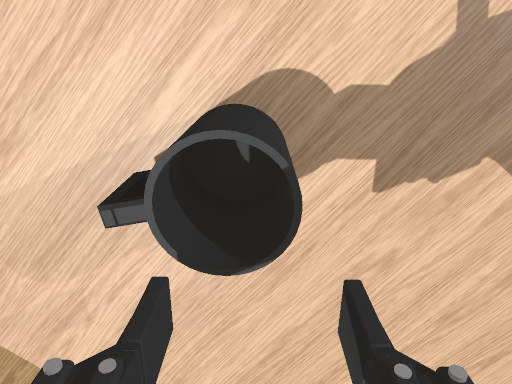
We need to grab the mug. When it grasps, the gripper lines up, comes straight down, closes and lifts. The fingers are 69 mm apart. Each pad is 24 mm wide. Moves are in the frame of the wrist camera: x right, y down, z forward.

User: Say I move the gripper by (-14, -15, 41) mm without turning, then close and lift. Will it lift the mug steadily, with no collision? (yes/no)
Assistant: no

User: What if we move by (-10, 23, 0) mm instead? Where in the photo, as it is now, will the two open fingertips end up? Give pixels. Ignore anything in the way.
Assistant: (146, 359) and (314, 362)

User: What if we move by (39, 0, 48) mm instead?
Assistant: (263, 275) and (390, 277)
